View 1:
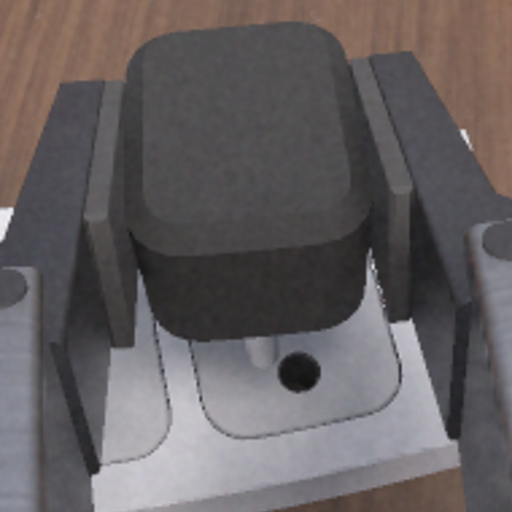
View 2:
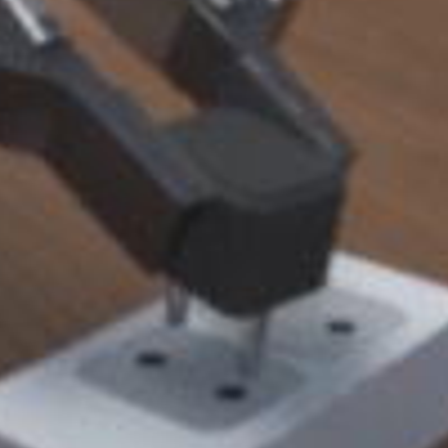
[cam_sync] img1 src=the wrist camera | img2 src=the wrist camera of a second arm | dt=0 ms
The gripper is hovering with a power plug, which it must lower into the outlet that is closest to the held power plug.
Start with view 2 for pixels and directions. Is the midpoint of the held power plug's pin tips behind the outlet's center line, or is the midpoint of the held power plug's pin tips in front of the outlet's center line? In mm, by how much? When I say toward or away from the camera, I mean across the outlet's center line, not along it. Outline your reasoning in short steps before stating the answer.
View 2: tip at (210, 347), outlet at (190, 376)
View 1: tip at (257, 295), outlet at (284, 311)
Let g be the gap along the axis, d the offset away from view 2's camera, and s the offset to the right in view 2
s ≈ 3.6 mm
In view 2 it looks 5.0 mm out along the axis: 0.87 g + 0.49 d = 5.0
In view 1 it looks 1.9 mm out along the axis: 0.34 g - 0.8 d + 0.49 s = 1.9
Solving: g = 4.7 mm, d = 1.8 mm
=> 1.8 mm behind
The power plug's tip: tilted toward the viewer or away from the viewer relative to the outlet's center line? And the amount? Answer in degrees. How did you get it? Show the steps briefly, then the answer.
If it were straight, the power plug would be seen about 62° from end-on
It's seen about 57° from end-on
Its back end leans 62 - 57 = 5° toward the viewer, so its tip points away from the viewer
=> 5 degrees away
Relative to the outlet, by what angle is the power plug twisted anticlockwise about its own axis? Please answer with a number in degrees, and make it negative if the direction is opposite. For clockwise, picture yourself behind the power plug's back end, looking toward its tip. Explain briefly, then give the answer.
Across its tip, its midline runs from (167, 317) to (255, 379)
Matched to the outlet, that would run from (162, 319) to (260, 377)
So it's rolled about 7° clockwise
=> -7
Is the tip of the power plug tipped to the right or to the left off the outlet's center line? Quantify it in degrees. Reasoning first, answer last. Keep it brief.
Tip at (210, 347)
30 mm back along its center line: (235, 199)
If it were straight, that would be at (210, 191)
The difference has a component of 24.8 px to the right
At about 5.92 px/mm, that's 24.8 / 5.92 = 4.2 mm
Its back end leans asin(4.2 / 30) = 8° that way, so its tip points to the left
=> 8 degrees left
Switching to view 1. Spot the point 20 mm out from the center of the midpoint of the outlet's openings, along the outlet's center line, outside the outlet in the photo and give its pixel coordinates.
(290, 259)
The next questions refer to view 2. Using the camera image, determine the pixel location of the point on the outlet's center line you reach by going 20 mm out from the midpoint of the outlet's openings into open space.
(190, 274)
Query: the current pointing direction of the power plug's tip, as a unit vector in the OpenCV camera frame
[-0.12, 0.83, 0.55]
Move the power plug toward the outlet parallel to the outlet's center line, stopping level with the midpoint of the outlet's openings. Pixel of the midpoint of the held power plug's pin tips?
(210, 371)
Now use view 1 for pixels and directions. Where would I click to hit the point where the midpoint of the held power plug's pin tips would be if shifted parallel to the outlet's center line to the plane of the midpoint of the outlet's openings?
(257, 306)
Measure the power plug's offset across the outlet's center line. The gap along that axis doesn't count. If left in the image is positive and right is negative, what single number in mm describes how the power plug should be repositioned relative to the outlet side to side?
-4.0 mm
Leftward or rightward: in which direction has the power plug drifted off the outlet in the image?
Leftward
